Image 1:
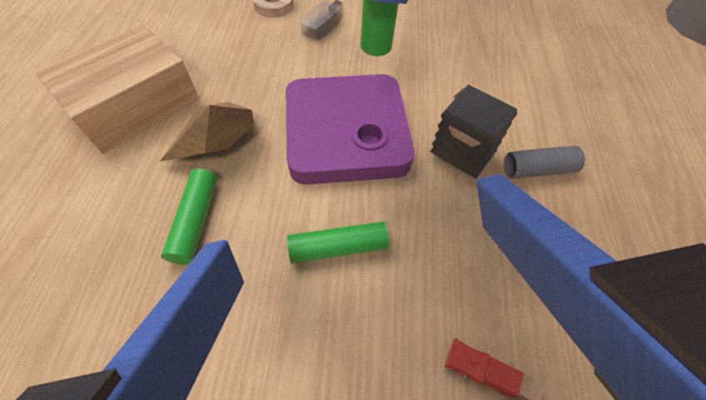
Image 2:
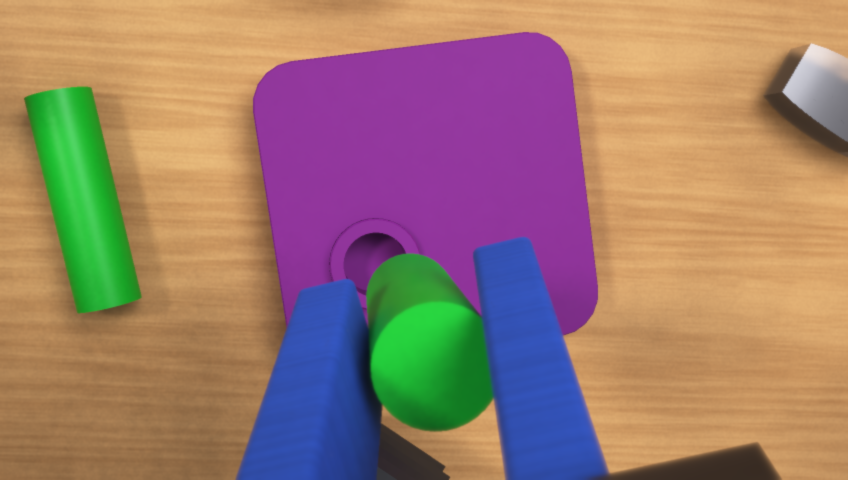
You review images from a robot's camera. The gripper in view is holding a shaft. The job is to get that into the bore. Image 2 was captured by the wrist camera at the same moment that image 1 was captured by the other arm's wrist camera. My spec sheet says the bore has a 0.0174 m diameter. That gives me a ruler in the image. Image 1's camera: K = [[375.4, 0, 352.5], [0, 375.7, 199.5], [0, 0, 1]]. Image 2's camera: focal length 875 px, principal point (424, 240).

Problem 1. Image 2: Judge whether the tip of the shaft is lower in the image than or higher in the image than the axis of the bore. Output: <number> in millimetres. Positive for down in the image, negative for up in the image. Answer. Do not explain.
-0.7
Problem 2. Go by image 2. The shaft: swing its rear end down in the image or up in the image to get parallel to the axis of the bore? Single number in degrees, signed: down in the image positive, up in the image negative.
-1
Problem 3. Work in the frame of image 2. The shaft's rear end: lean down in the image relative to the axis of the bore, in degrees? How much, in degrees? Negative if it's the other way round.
1
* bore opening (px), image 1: (370, 133)
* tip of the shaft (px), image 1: (376, 45)
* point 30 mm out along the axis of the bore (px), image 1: (372, 100)
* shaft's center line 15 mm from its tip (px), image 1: (378, 19)
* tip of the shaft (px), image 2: (410, 297)
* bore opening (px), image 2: (376, 264)
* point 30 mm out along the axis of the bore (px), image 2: (384, 277)
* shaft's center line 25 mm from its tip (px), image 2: (419, 320)
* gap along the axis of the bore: 67.3 mm
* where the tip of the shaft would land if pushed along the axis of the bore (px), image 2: (383, 262)
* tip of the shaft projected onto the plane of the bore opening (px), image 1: (369, 131)
